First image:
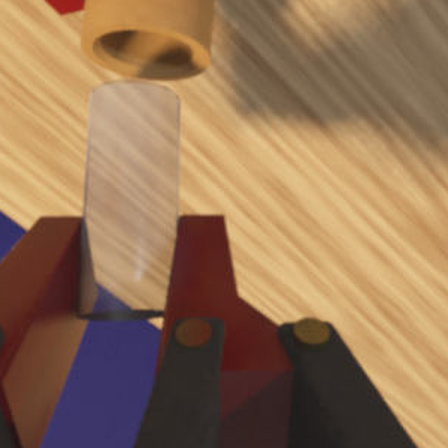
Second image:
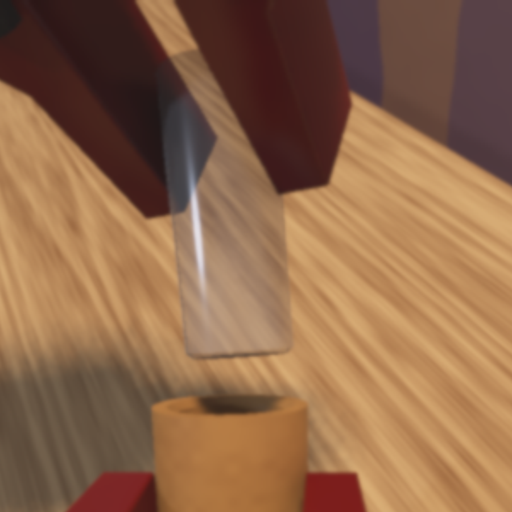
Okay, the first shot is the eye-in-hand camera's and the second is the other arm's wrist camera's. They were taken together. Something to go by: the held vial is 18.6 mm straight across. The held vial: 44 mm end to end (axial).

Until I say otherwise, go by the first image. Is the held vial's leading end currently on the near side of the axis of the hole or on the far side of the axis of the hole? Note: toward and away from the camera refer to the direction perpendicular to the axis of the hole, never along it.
Far side
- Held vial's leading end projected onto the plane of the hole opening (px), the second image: (242, 404)
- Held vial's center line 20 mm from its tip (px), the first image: (132, 189)
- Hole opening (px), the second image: (232, 404)
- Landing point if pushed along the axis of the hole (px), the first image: (139, 57)
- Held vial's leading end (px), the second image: (241, 355)
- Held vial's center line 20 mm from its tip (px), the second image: (230, 237)
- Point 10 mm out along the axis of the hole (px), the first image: (143, 100)
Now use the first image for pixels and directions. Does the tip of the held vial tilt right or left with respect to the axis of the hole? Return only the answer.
Left
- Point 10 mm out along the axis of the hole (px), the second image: (230, 348)
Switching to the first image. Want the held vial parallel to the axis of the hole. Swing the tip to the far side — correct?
No
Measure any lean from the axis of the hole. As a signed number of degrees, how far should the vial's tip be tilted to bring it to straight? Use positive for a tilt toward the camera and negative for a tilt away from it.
+2°
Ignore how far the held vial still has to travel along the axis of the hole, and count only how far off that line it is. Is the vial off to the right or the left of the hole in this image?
The left
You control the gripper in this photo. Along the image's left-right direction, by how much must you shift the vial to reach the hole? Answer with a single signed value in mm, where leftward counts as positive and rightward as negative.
-1.5 mm
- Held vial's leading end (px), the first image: (136, 95)
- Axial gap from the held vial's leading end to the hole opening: 0.87 cm
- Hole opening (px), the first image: (147, 56)
